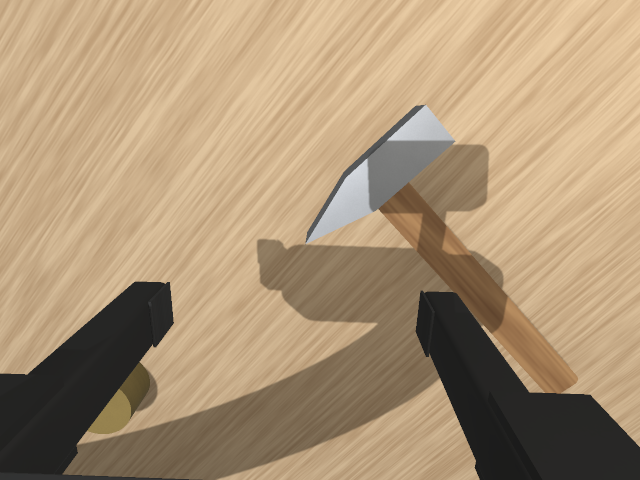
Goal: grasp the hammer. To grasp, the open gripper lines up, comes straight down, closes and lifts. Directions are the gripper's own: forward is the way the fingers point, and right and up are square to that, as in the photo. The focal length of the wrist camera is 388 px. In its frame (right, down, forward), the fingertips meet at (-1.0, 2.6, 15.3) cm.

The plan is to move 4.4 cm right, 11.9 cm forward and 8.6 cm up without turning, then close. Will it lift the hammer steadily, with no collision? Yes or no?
No

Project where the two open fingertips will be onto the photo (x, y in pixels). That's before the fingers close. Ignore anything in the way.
(304, 91) and (461, 96)

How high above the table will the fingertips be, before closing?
0.8 cm

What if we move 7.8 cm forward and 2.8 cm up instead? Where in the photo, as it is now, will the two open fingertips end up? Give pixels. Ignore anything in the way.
(219, 194) and (392, 199)

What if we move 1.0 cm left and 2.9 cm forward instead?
(173, 273) and (381, 280)
